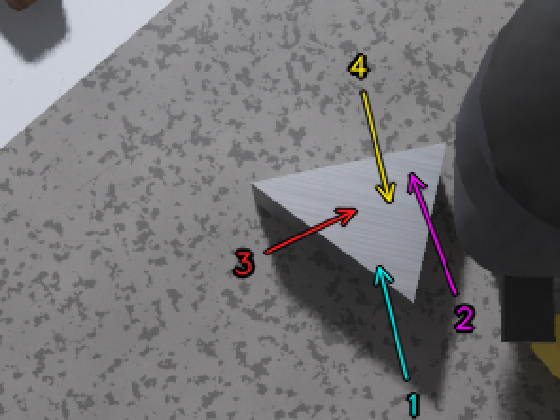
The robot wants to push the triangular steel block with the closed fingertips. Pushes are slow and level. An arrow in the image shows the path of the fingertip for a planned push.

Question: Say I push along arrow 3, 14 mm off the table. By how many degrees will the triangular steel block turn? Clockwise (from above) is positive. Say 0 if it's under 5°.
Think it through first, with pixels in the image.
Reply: The push goes from [266, 252] to [353, 211].
In the image, it goes mostly right.
The center of mass is at [367, 217].
The push's line passes above the center of mass.
Pushing right, above the center of mass, turns it clockwise.
Answer: 33
